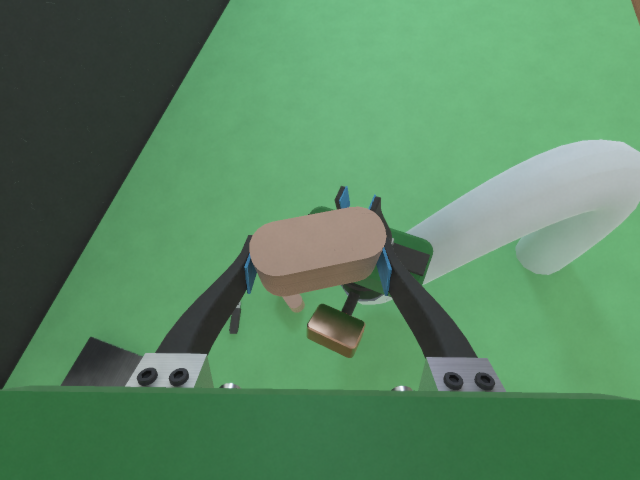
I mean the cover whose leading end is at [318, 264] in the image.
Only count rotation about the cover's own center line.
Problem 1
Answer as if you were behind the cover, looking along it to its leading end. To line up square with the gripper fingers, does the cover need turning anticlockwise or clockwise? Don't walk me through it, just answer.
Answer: Clockwise

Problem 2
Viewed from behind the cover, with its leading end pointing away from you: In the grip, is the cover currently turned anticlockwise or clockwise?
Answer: Anticlockwise
